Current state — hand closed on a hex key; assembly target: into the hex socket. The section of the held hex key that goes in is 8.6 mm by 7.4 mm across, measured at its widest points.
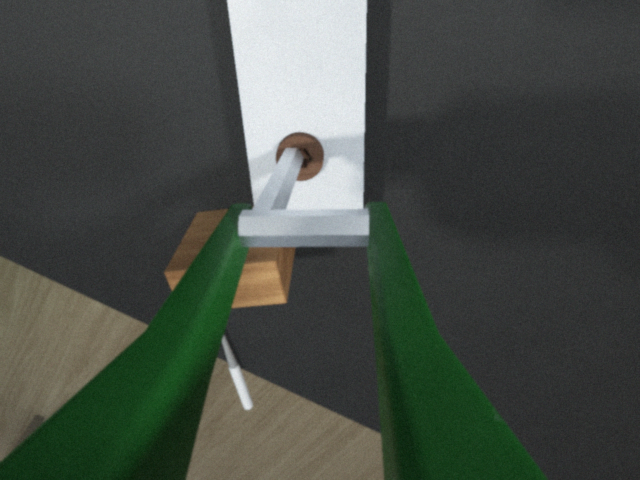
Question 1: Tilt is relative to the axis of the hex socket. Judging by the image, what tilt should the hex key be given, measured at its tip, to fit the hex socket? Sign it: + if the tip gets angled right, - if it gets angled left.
-2°
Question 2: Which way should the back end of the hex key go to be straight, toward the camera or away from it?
Away from the camera, by 9°.
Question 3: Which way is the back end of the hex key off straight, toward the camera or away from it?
Toward the camera, by 9°.
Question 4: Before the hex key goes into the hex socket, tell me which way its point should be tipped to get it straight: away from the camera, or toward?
Toward
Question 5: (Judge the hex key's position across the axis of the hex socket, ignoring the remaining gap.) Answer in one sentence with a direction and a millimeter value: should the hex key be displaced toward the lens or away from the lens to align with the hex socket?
It should be displaced 2.1 mm away from the lens.
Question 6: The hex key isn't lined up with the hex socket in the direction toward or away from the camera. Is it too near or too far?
Too near
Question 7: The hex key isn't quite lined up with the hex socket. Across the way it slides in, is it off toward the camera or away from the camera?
toward
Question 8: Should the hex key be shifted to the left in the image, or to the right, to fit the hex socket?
It should be shifted to the right.
